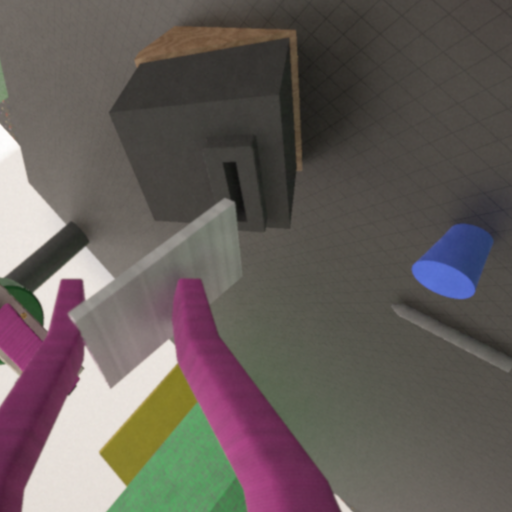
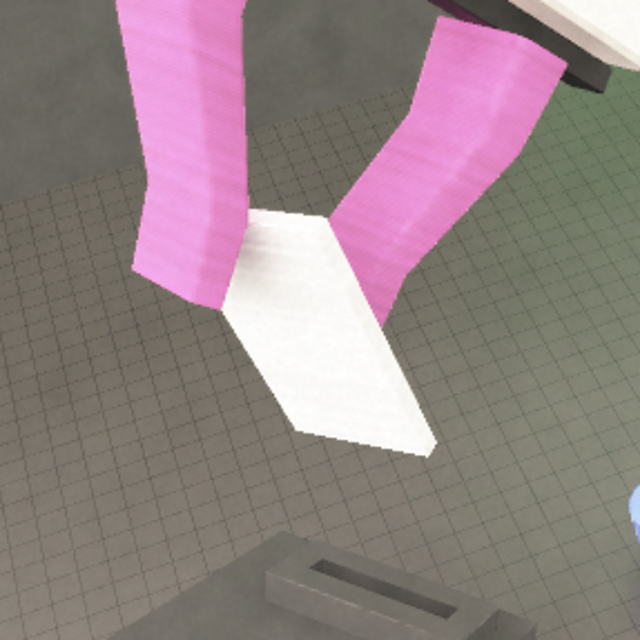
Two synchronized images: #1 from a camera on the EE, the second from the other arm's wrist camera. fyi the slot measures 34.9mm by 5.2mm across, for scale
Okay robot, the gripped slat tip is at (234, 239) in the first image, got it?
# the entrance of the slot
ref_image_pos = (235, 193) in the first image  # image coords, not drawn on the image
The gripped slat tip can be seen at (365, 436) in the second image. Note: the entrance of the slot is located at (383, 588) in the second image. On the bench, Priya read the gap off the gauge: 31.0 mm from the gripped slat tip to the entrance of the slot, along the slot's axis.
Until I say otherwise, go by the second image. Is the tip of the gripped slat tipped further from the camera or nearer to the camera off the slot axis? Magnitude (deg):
further, 22°
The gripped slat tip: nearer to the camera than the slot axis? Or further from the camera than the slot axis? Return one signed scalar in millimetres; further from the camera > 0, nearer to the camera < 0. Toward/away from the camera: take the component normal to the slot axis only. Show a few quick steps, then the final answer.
The second image: tip at (365, 436), slot at (383, 588)
The first image: tip at (234, 239), slot at (235, 193)
Let g be the gap along the axis, d the offset away from the second image's camera, and s the offset to the right in the second image
s ≈ -5.3 mm
In the second image it looks 31.9 mm out along the axis: 0.85 g + 0.53 d + 0.01 s = 31.9
In the first image it looks 14.9 mm out along the axis: 0.73 g - 0.51 d + 0.45 s = 14.9
Solving: g = 31.0 mm, d = 10.5 mm
Final answer: +10.5
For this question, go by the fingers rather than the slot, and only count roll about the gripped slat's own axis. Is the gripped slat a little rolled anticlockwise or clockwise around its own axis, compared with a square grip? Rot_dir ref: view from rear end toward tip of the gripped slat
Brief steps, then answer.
Across its tip, its midline runs from (361, 443) to (369, 430)
Square in the fingers, that would run from (358, 442) to (372, 431)
So it's rolled about 26° anticlockwise
Final answer: anticlockwise
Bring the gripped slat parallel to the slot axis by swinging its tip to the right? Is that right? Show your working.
Tip at (365, 436)
50 mm back along its center line: (263, 255)
If it were straight, that would be at (376, 201)
The difference has a component of 106.3 px to the left
At about 5.56 px/mm, that's 106.3 / 5.56 = 19.1 mm
Its rear end leans asin(19.1 / 50) = 22° that way, so its tip points to the right
Final answer: no
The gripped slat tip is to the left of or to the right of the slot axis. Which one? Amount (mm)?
left, 5.3 mm
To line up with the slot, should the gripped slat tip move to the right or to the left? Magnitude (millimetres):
right, 5.3 mm
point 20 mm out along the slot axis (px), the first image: (226, 231)
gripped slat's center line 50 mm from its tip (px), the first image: (116, 333)
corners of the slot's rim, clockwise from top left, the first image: (222, 161), (236, 161), (247, 222), (235, 221)
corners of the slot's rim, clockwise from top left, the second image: (308, 568), (322, 558), (459, 608), (446, 619)
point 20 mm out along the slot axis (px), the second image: (387, 507)
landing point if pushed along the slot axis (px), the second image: (359, 562)
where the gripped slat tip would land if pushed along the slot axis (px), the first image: (248, 175)
